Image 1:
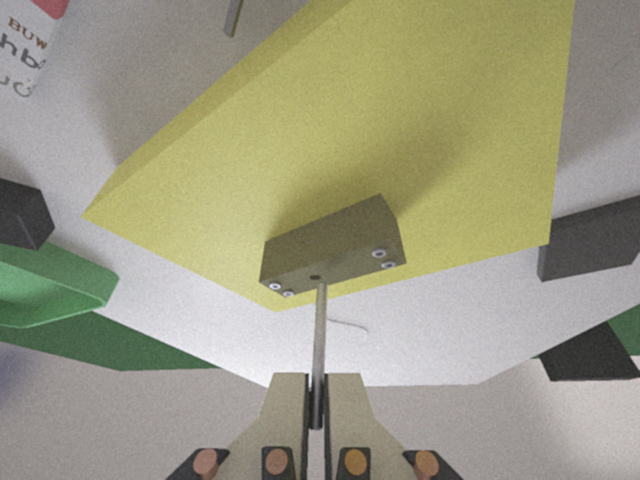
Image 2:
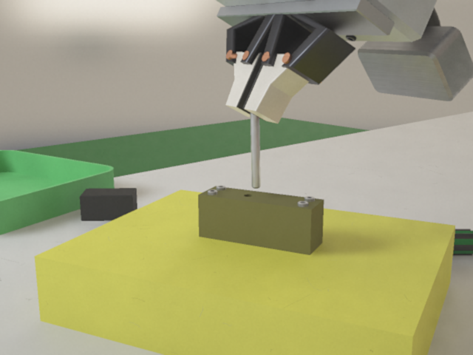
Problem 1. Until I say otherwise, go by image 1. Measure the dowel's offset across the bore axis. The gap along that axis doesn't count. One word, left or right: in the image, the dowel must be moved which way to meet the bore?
left

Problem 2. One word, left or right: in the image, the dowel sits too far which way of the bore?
right

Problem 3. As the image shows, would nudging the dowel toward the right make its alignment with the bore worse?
Yes

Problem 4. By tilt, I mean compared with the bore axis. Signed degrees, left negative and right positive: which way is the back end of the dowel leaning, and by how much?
-3°

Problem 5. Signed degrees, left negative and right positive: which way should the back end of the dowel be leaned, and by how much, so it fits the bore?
+3°

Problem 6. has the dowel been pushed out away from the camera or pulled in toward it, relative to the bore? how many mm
pulled in toward the camera, 2 mm

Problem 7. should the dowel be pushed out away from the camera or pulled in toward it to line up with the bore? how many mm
pushed out away from the camera, 2 mm

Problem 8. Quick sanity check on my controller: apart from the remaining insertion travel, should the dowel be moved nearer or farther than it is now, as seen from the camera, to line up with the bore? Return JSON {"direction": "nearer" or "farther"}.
{"direction": "farther"}
